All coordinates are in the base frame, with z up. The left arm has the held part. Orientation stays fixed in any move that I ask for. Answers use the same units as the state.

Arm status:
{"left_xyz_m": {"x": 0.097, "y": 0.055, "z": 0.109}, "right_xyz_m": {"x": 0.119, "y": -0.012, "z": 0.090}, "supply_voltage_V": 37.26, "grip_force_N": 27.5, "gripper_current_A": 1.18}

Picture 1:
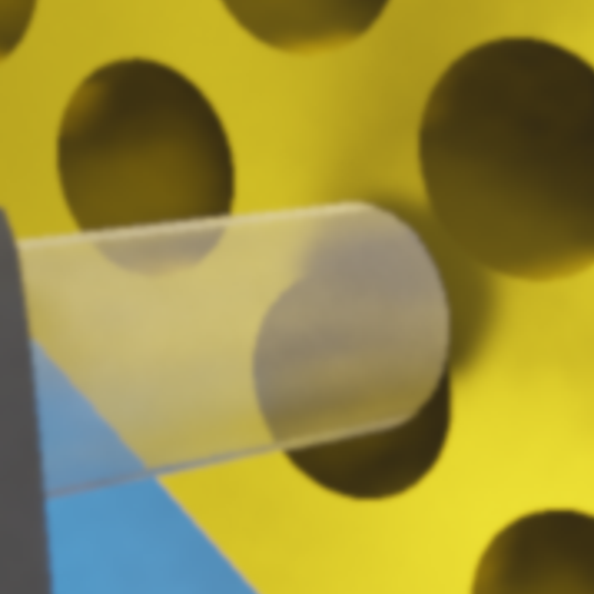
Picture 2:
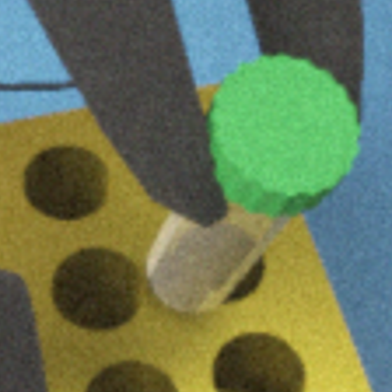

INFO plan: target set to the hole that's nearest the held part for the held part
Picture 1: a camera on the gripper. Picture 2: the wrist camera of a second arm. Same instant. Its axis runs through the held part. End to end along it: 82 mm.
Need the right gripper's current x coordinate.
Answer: 0.119
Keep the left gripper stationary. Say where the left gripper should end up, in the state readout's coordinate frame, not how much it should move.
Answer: {"x": 0.097, "y": 0.055, "z": 0.109}
